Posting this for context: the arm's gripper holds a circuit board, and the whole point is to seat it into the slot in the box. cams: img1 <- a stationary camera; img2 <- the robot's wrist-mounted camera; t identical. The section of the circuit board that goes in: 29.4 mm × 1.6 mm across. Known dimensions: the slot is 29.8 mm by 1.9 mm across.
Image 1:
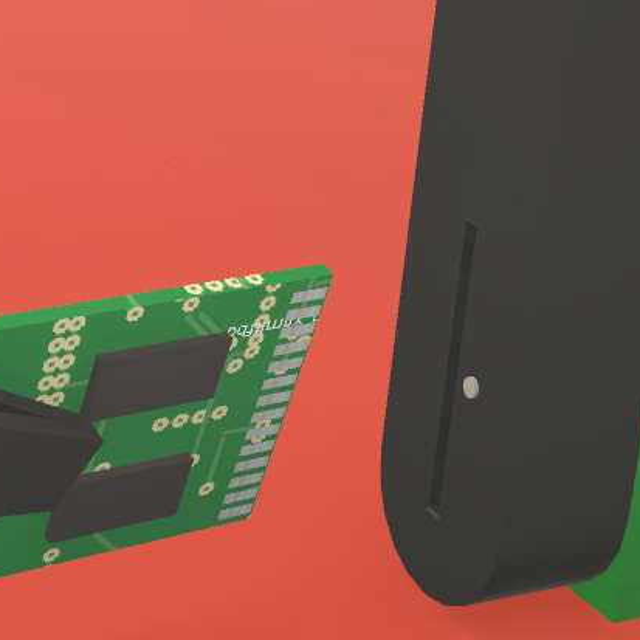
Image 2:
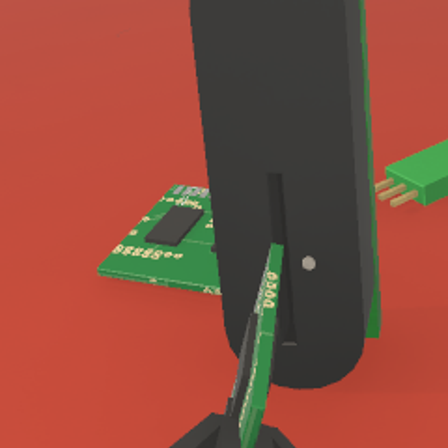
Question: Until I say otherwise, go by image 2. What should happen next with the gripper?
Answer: Tilt the circuit board's tail end 6° left, pivoting on its leading end. Twist it 17° counterclockwise, as seen from its tail end. Shift the circuit board 0.8 mm right and 1.2 mm toward the camera. Then guide it straight in.
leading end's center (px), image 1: (287, 394)
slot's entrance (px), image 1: (450, 370)
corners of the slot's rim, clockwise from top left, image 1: (464, 219), (475, 226), (436, 515), (426, 506)
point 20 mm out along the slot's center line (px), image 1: (262, 395)
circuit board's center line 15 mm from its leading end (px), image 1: (145, 423)
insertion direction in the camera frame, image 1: [0.82, -0.09, 0.57]
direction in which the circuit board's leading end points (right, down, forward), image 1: [0.75, -0.14, 0.65]
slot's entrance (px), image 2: (282, 261)
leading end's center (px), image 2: (254, 331)
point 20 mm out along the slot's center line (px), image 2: (257, 340)
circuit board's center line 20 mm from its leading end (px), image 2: (241, 427)
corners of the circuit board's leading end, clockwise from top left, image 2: (271, 242), (283, 245), (237, 415), (226, 412)
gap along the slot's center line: 16.7 mm
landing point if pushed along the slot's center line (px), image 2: (275, 266)
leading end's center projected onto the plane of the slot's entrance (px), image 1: (442, 374)

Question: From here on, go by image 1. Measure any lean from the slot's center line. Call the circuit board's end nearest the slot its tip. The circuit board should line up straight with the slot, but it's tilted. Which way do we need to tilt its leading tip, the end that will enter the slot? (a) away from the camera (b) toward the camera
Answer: b

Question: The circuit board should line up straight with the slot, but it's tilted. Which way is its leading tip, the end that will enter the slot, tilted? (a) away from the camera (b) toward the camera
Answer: a
